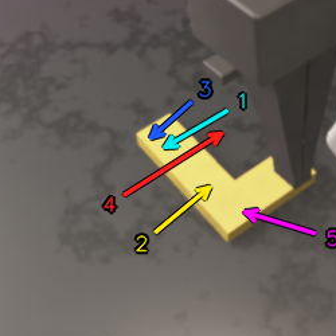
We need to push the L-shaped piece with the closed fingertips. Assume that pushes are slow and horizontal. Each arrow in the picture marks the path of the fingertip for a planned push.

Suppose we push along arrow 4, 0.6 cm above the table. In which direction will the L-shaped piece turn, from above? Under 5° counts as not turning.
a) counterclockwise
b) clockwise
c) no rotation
b
